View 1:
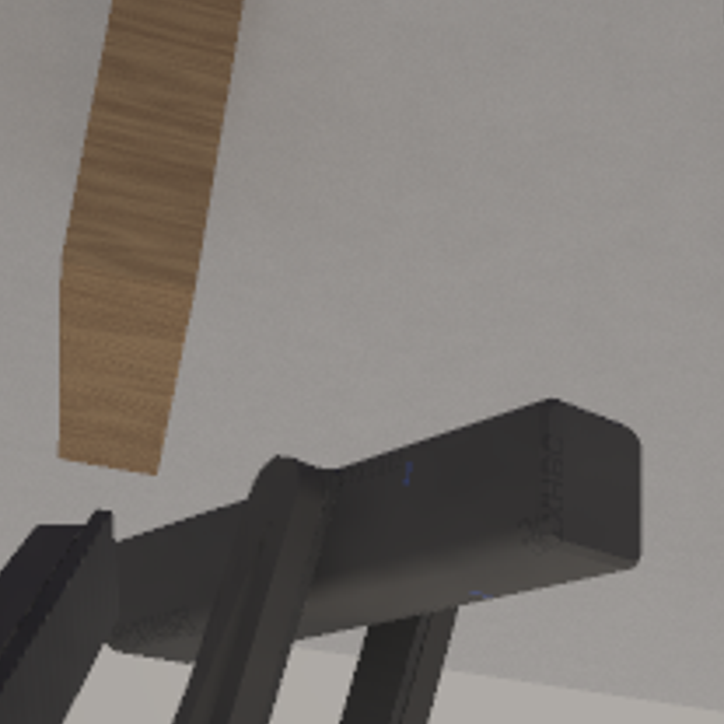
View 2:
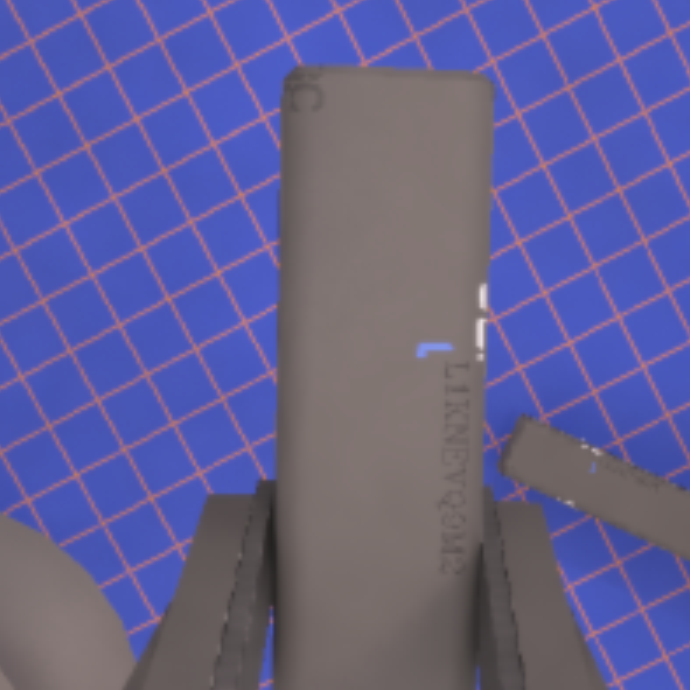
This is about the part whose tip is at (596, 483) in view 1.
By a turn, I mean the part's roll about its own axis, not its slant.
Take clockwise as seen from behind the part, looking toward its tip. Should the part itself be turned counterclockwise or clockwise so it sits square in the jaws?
counterclockwise

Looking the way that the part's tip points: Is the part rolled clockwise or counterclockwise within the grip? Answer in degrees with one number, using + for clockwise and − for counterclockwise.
+5

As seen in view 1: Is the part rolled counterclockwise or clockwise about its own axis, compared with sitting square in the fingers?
counterclockwise

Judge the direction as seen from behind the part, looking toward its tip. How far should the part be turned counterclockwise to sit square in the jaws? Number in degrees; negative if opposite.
+5
